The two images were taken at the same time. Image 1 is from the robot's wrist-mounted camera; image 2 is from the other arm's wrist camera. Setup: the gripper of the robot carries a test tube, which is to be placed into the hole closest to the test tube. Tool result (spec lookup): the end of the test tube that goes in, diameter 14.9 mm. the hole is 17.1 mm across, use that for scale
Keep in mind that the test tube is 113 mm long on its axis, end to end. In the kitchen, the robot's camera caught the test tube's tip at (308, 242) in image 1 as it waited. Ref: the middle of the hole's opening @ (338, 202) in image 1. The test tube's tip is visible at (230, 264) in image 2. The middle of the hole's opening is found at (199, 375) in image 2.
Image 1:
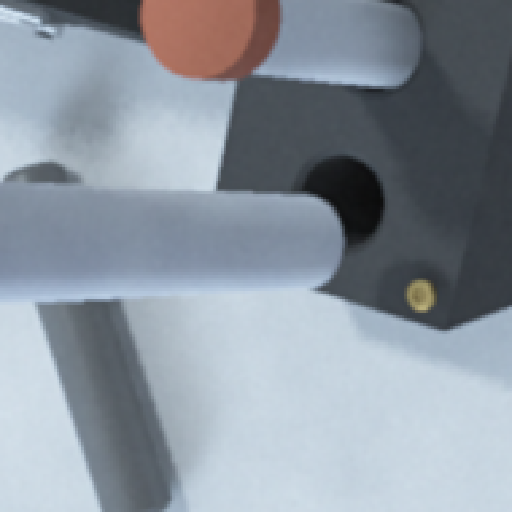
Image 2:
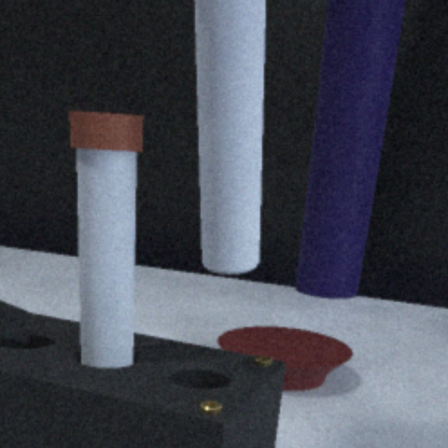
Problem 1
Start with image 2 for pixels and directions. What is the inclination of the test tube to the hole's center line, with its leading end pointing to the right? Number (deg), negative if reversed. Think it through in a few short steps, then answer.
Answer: Leading end at (230, 264)
50 mm back along its center line: (230, 40)
If it were straight, that would be at (249, 42)
The difference has a component of 19.1 px to the left
At about 4.49 px/mm, that's 19.1 / 4.49 = 4.3 mm
Its rear end leans asin(4.3 / 50) = 5° that way, so its leading end points to the right
So: 5

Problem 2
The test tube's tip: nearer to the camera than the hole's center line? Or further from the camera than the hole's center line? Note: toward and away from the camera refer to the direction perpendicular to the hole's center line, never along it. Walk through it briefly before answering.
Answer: Image 2: leading end at (230, 264), hole at (199, 375)
Image 1: leading end at (308, 242), hole at (338, 202)
Let g be the gap along the axis, d the offset away from image 2's camera, and s the offset to the right in image 2
s ≈ 6.1 mm
In image 2 it looks 29.6 mm out along the axis: 0.94 g + 0.35 d - 0.01 s = 29.6
In image 1 it looks 5.5 mm out along the axis: 0.41 g - 0.91 d - 0.02 s = 5.5
Solving: g = 29.0 mm, d = 6.9 mm
So: further

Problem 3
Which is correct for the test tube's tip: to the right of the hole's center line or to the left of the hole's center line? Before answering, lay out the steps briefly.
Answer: Leading end at (230, 264), hole at (199, 375)
Gap along the axis ≈ 29.1 mm
Pushed straight in, it lands at (221, 368)
Its miss has a component of 22.0 px to the right
Scale that way ≈ 3.59 px/mm
Offset = 22.0 / 3.59 = 6.1 mm
So: right

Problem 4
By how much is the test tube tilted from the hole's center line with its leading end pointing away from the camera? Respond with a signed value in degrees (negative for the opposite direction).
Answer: 10
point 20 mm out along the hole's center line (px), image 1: (290, 206)
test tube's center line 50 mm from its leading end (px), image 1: (82, 242)
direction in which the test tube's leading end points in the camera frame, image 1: [0.61, 0.00, 0.79]
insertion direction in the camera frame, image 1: [0.46, -0.07, 0.89]
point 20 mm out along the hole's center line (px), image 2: (204, 303)
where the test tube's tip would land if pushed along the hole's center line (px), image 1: (377, 231)
